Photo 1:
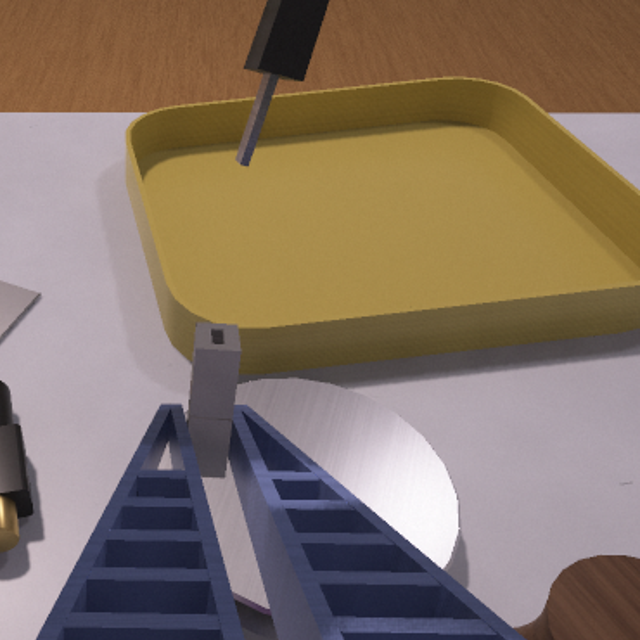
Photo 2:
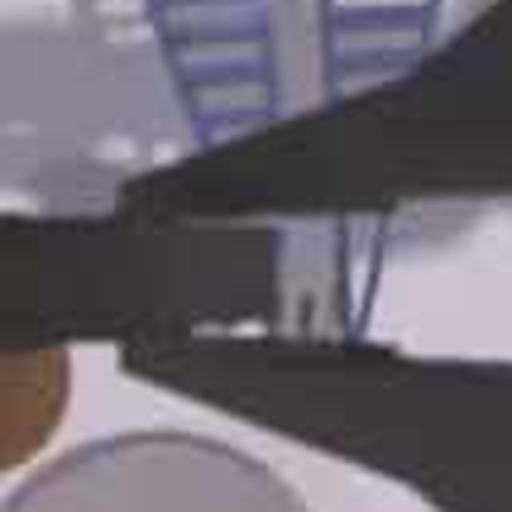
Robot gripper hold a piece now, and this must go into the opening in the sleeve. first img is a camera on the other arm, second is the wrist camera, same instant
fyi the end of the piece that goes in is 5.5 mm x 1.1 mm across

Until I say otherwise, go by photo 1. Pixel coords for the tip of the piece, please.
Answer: [241, 163]

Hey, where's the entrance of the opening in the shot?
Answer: [217, 336]

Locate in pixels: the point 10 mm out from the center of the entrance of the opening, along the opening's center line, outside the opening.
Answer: [223, 275]

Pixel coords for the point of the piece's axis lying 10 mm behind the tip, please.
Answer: [268, 83]

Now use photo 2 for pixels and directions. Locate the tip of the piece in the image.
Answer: [287, 272]

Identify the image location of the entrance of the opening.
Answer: [306, 313]

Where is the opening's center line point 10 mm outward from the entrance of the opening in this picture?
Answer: [299, 314]

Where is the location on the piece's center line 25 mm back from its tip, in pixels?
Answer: [217, 275]

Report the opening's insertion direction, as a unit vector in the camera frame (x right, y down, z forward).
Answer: [0.29, 0.02, 0.96]

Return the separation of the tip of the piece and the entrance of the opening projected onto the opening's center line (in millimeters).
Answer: 27.5

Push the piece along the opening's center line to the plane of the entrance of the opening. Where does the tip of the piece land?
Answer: [306, 276]

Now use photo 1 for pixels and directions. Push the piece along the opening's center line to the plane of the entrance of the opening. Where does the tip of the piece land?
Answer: [220, 350]

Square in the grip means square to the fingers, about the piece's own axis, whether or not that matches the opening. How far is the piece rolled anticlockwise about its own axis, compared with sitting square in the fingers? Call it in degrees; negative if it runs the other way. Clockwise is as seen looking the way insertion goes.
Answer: 0

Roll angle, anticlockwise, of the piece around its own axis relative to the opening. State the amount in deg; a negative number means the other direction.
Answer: 4

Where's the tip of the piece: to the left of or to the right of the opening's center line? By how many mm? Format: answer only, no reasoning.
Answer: 0.8 mm right

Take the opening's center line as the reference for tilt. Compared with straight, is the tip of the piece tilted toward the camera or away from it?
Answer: The tip is tilted 4° toward the camera.

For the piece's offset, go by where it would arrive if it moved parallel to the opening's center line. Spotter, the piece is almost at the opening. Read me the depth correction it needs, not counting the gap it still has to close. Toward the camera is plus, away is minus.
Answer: -5.9 mm

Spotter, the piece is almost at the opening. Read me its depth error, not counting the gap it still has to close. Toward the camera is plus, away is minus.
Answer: +5.9 mm

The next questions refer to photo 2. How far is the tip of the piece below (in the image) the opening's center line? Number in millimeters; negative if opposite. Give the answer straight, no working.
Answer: -5.9

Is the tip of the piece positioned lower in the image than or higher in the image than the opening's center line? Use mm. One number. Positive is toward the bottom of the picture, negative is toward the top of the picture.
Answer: -5.9
